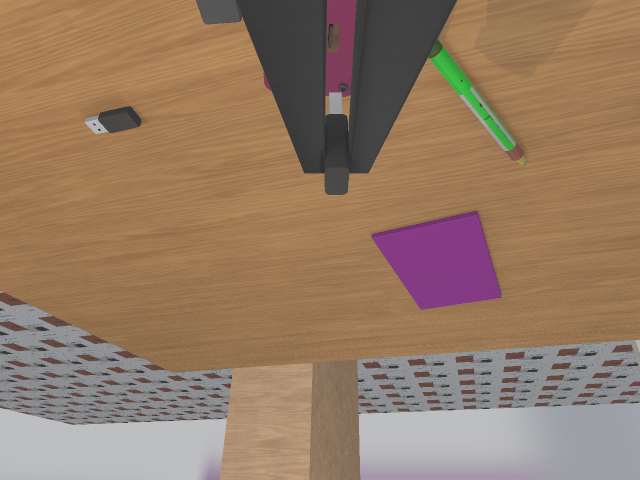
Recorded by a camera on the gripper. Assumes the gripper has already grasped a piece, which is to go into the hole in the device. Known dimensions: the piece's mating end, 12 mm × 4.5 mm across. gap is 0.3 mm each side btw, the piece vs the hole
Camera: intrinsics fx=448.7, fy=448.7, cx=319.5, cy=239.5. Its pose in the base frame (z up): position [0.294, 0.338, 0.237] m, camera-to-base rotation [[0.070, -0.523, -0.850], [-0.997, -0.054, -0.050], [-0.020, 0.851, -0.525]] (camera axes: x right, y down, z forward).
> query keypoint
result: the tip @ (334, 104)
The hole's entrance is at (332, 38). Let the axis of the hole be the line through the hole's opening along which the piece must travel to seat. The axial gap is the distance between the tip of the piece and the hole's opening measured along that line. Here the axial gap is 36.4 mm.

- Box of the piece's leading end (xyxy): [328, 91, 341, 117]
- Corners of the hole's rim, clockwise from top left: (327, 23), (340, 24), (337, 52), (325, 51)
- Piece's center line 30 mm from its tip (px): (336, 167)
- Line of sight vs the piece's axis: 42°
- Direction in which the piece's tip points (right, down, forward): [0.00, -0.85, 0.52]
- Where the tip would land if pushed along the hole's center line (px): (335, 43)
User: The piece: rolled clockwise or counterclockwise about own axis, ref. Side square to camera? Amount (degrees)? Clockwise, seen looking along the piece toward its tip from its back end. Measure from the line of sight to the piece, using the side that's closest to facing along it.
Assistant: Clockwise, 3°
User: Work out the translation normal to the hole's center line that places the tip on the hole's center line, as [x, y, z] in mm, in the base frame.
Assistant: [2.1, 1.1, 0.0]
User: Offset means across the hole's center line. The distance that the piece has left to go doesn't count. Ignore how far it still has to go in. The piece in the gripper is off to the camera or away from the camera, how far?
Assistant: Away from the camera, 2 mm.
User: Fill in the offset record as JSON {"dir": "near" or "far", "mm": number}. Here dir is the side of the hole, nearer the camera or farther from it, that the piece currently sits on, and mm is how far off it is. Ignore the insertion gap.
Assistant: {"dir": "far", "mm": 2}
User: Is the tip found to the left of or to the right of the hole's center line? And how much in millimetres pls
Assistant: Right, 1 mm
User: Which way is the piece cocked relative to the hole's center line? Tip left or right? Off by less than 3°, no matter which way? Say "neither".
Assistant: neither
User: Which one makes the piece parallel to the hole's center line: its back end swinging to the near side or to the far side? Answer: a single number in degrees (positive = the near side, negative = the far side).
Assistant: 0
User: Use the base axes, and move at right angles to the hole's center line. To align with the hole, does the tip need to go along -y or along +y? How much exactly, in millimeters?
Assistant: +y, 1 mm
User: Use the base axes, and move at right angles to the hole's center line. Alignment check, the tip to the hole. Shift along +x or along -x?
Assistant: +x
